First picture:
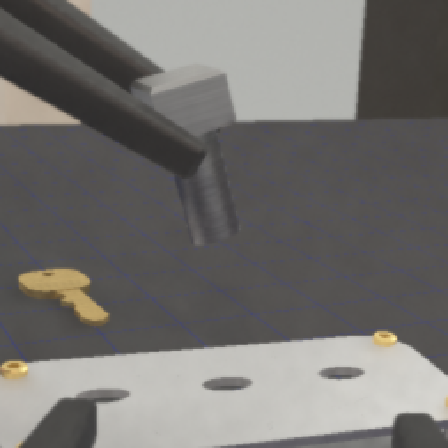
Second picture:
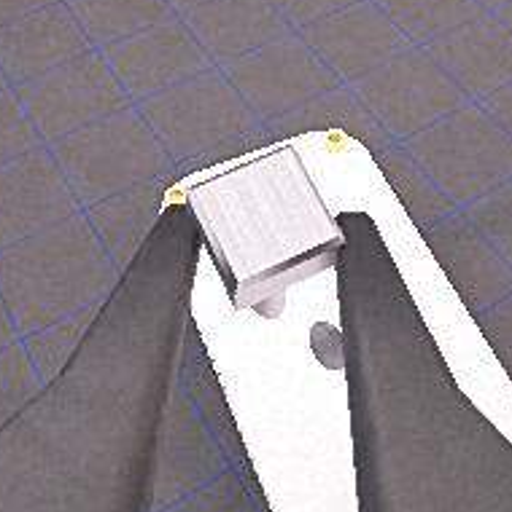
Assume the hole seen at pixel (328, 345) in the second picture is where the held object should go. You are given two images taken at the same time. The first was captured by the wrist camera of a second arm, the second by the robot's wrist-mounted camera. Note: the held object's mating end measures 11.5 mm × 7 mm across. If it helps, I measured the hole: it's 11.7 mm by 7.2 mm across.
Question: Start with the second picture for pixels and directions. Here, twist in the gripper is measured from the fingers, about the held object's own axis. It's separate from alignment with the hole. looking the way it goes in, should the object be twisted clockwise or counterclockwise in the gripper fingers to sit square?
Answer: clockwise
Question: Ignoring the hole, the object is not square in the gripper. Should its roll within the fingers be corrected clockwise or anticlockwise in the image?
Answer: Clockwise
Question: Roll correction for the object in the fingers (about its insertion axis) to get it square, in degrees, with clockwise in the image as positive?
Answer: 28°
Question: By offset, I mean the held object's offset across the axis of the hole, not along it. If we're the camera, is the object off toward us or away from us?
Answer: toward us
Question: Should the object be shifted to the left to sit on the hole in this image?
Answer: No
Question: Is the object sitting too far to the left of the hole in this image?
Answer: Yes
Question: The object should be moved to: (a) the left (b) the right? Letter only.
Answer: b
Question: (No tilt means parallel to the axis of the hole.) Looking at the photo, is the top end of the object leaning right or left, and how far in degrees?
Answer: Right, 4°
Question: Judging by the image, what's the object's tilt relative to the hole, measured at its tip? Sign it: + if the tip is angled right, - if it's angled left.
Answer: -4°
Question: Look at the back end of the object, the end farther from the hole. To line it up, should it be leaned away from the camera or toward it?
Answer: Away
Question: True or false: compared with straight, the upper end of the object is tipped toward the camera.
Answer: True
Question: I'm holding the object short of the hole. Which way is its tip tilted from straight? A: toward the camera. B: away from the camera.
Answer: B
